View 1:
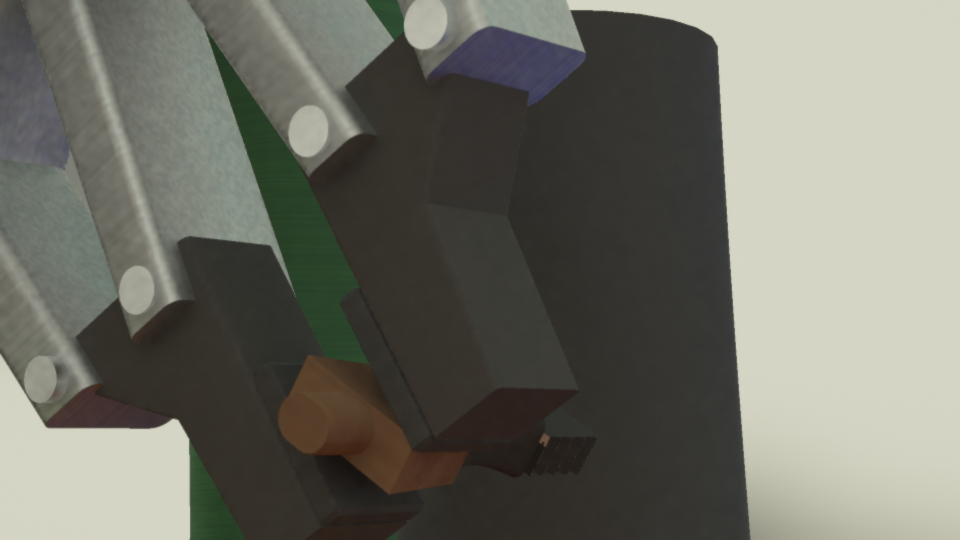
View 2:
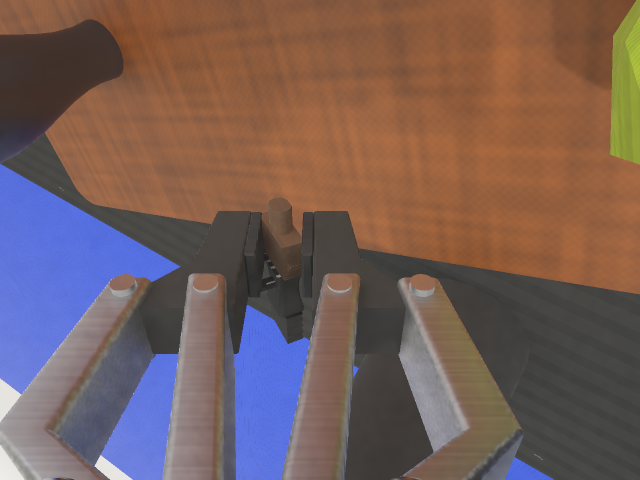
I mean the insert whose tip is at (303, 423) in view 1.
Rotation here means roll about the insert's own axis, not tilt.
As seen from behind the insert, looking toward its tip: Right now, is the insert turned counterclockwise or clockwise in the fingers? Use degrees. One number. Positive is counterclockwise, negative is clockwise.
-26
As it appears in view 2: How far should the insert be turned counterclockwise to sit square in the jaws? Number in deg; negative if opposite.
-26
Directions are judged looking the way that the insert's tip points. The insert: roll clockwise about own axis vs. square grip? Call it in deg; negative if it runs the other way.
26
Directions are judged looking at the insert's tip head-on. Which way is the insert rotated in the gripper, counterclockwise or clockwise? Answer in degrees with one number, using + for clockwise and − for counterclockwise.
-26
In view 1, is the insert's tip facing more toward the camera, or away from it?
Toward
